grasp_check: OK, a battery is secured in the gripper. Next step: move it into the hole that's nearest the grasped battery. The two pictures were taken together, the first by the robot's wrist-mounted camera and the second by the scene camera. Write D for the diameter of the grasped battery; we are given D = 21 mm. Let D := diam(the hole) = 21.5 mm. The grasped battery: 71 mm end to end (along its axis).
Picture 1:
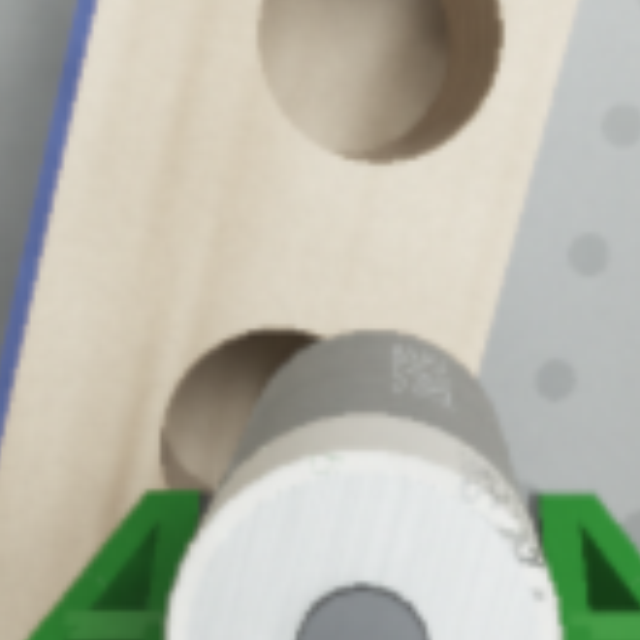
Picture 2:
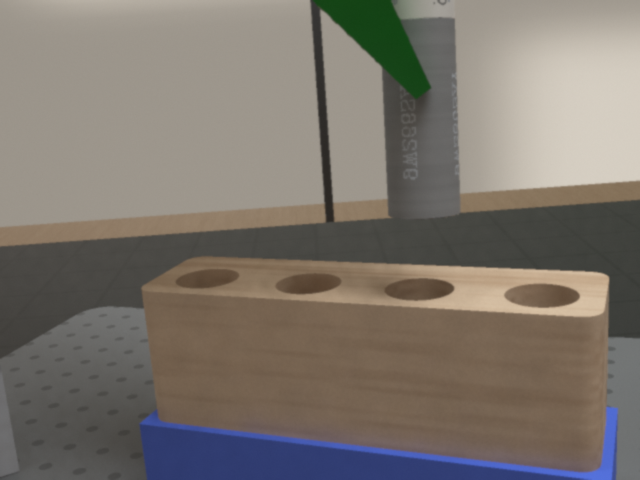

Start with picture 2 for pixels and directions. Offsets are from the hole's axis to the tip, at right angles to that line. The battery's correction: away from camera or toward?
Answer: Away from the camera.

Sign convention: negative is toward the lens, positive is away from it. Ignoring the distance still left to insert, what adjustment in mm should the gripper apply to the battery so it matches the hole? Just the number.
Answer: 6

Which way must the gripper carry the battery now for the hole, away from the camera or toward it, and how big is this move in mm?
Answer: Away from the camera, 6 mm.

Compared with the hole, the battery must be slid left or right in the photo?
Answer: Left

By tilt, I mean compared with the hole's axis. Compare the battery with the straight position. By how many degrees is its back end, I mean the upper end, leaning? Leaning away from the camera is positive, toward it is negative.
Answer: +5.9°

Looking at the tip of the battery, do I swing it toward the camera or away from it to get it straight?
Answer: Away
